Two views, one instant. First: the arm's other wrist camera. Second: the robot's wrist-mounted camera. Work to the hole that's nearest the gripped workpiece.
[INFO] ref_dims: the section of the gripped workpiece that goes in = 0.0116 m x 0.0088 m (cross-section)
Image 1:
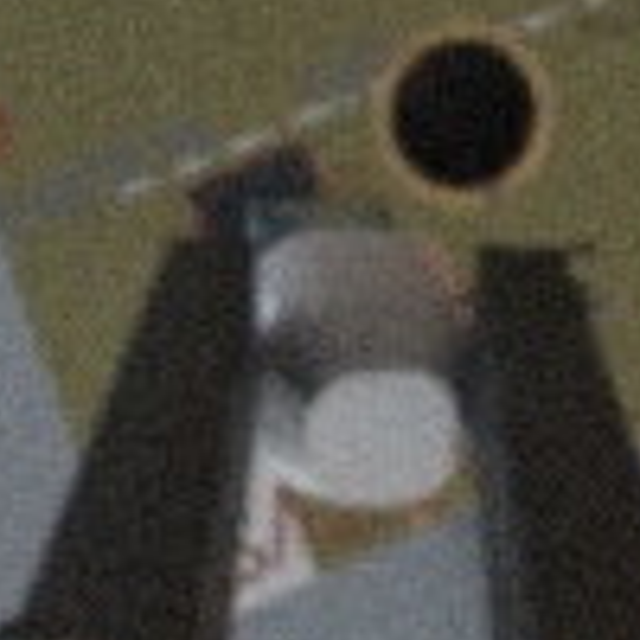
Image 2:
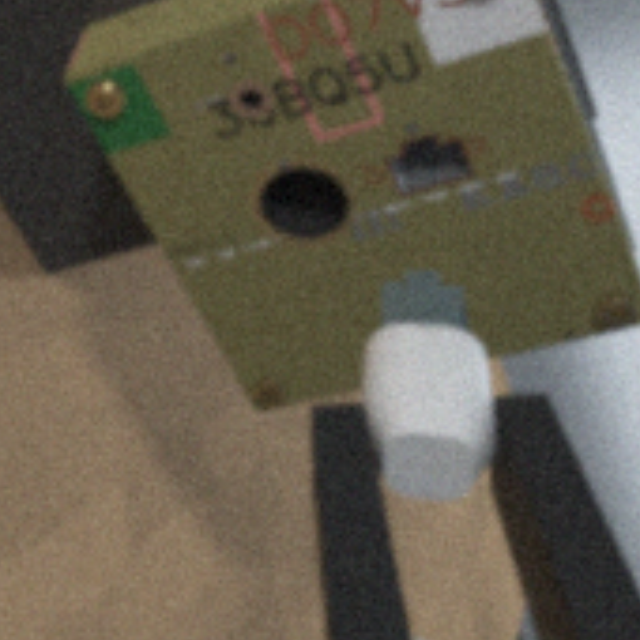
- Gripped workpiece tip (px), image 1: (315, 234)
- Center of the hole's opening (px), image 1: (258, 200)
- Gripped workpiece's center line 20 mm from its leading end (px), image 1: (352, 347)
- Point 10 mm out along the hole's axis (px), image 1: (267, 229)
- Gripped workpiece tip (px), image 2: (421, 302)
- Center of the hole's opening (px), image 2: (430, 167)
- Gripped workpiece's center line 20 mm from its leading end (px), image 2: (425, 394)
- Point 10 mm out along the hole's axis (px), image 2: (433, 205)
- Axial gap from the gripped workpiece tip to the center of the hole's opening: 27.0 mm
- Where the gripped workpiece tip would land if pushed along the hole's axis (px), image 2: (413, 189)
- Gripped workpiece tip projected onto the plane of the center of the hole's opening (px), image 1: (284, 153)
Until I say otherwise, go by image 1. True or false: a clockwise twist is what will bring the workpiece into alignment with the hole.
False
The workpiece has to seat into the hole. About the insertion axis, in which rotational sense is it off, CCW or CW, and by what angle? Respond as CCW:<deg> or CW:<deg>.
CW:21
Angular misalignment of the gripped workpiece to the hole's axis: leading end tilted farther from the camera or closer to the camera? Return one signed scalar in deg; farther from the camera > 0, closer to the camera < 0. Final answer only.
-8
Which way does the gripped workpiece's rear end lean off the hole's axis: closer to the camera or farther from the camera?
Farther
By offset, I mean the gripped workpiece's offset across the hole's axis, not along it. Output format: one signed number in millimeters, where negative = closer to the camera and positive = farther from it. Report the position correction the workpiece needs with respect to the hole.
3.4
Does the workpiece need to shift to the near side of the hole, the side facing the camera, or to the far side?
far
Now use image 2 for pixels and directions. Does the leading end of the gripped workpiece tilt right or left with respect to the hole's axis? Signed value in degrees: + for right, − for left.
+1
